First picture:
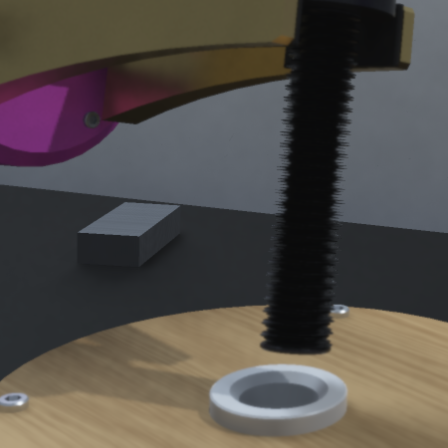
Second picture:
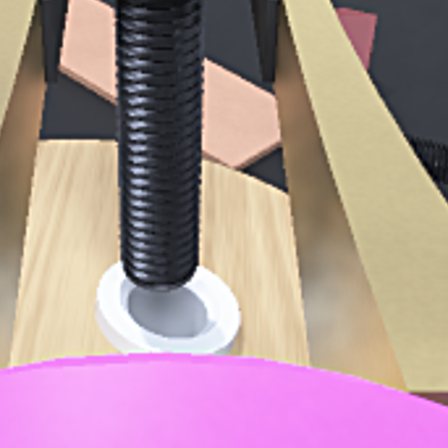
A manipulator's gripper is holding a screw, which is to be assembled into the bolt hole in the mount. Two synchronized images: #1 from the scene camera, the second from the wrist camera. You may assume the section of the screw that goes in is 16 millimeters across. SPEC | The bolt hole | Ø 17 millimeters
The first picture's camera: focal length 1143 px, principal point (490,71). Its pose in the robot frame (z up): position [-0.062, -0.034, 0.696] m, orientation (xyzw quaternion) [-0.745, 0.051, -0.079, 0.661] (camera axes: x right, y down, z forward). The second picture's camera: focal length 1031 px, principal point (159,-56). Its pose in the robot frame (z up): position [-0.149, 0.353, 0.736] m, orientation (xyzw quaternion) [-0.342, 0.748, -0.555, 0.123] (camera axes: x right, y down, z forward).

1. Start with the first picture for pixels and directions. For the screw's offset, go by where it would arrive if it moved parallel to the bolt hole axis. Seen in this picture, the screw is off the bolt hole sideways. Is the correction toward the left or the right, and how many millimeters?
Toward the left, 3.2 mm
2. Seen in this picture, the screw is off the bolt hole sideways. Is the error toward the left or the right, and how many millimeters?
Toward the right, 3.2 mm
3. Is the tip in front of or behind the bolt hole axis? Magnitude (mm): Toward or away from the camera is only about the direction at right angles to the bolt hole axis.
behind, 1.9 mm
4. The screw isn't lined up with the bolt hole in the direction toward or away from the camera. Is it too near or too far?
Too far
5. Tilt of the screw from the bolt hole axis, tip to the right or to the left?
left
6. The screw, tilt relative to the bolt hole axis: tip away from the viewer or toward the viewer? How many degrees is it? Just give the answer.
toward, 12.7 deg
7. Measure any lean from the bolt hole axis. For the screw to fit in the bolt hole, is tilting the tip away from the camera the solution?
Yes
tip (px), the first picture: (295,349)
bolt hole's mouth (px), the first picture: (279,389)
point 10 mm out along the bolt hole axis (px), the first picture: (280,344)
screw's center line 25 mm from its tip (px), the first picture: (306,233)
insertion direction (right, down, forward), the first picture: [-0.05, 0.99, 0.11]
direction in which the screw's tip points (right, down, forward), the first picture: [-0.08, 0.99, -0.11]
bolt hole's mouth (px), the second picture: (169,300)
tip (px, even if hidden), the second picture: (159,263)
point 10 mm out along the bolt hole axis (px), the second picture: (179,260)
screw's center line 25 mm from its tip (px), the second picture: (159,164)
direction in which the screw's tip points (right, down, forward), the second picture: [0.00, 0.88, 0.47]
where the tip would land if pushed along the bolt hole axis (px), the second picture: (152,295)
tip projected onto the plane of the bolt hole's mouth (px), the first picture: (294,385)
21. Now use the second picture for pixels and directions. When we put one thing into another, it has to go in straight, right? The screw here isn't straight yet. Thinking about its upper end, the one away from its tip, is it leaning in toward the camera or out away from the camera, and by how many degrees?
In toward the camera, 8.7 degrees.
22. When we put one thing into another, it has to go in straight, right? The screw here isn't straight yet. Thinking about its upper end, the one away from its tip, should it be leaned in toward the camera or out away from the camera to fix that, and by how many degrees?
Out away from the camera, 8.7 degrees.
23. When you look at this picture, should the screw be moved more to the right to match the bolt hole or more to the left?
right
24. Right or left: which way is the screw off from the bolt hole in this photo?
It's off to the left.
